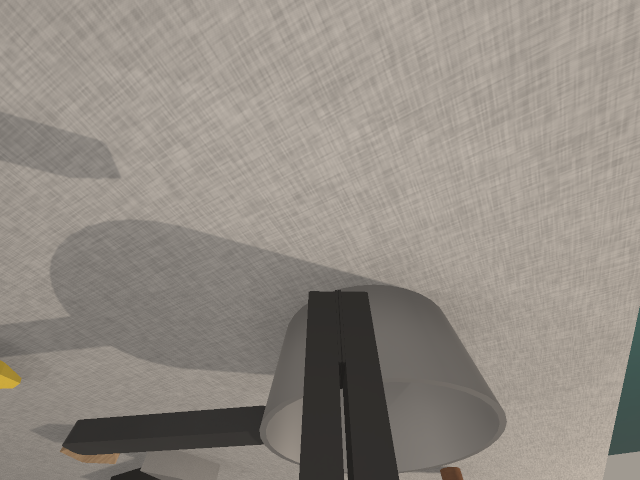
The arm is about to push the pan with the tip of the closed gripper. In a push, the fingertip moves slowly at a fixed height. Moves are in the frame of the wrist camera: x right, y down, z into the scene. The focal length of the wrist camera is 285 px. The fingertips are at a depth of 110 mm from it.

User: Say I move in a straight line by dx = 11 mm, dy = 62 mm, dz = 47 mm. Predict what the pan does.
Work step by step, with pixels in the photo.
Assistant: The push goes from (337, 304) to (352, 398).
In the photo, it goes mostly down.
The center of mass is at (356, 374). Projected to the push's height, it's at (360, 419).
The push's line passes through the center of mass.
Pushing down, through the center of mass, slides it with almost no turn.
Answer: It slides along with almost no turn.

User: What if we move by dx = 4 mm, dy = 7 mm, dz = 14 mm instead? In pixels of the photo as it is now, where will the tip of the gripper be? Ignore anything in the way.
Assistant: (344, 313)

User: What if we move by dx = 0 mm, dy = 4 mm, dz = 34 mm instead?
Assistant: (333, 296)
